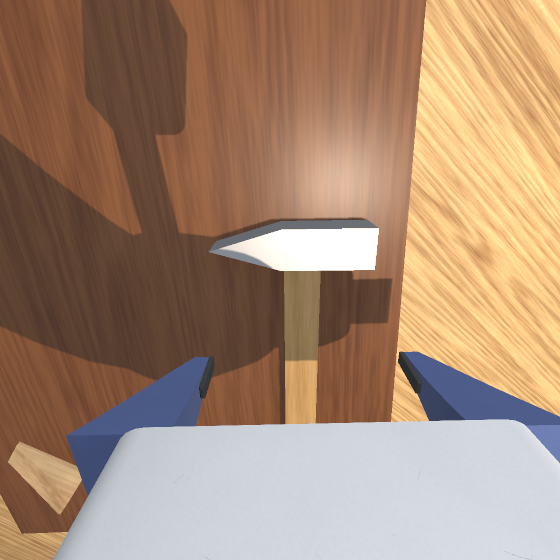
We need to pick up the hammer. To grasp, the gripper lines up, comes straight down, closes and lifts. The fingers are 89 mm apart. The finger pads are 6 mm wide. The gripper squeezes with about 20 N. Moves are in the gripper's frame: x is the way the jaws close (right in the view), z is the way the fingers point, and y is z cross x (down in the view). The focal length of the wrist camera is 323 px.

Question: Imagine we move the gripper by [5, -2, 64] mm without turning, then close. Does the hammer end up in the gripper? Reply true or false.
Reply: true

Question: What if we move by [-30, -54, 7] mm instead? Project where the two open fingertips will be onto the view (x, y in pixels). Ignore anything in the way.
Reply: [138, 251] and [338, 245]

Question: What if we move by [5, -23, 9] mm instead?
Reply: [223, 310] and [407, 305]

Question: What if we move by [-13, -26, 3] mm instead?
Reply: [182, 309] and [373, 304]

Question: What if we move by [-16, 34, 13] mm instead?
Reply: [196, 399] and [355, 395]

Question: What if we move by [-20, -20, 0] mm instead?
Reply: [167, 326] and [359, 322]

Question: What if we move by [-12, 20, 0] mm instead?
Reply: [194, 393] and [369, 389]

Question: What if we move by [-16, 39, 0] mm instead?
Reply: [191, 423] and [359, 419]

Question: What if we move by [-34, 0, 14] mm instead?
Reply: [155, 346] and [324, 342]
